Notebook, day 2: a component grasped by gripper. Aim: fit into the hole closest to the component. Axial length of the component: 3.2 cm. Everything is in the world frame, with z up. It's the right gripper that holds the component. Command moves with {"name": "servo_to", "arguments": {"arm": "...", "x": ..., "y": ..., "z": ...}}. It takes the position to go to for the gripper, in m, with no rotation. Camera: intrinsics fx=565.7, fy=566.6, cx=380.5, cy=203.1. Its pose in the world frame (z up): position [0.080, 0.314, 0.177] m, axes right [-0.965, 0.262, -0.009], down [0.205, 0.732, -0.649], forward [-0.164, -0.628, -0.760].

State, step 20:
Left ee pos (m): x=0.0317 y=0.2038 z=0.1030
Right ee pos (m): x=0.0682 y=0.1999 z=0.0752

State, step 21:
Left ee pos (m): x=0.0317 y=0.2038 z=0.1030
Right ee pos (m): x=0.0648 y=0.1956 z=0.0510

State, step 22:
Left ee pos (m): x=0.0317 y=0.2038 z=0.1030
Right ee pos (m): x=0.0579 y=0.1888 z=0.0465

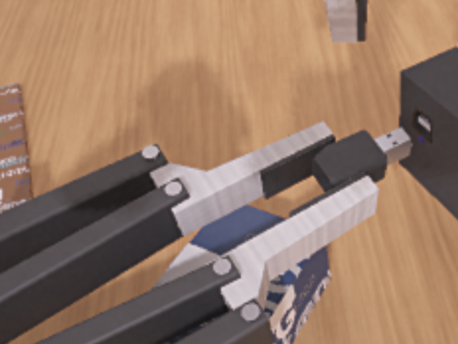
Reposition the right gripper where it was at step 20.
{"name": "servo_to", "arguments": {"arm": "right", "x": 0.0682, "y": 0.1999, "z": 0.0752}}
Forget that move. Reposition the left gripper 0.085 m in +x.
{"name": "servo_to", "arguments": {"arm": "left", "x": 0.1167, "y": 0.2038, "z": 0.1030}}
